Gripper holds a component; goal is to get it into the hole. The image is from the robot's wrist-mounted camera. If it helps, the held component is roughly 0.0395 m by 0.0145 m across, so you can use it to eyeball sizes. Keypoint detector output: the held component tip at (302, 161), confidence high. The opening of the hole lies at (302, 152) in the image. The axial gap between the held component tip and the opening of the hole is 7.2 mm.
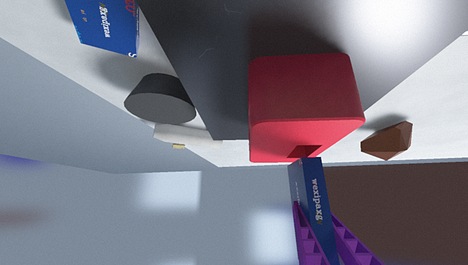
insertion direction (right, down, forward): [0.00, -0.94, 0.34]
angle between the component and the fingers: 54 deg
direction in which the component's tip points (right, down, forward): [-0.03, -0.95, 0.32]
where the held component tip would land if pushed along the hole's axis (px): (301, 153)
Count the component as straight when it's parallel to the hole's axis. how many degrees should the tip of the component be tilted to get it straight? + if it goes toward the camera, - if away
-2°
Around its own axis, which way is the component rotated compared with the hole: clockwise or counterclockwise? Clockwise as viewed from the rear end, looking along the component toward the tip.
clockwise
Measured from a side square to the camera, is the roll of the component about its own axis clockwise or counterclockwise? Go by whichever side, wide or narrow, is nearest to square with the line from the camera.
clockwise
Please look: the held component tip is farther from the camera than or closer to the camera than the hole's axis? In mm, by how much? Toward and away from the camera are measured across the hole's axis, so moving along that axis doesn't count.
Unclear from this view: probably between 7 mm closer and 8 mm farther. A closer look or another angle would help.
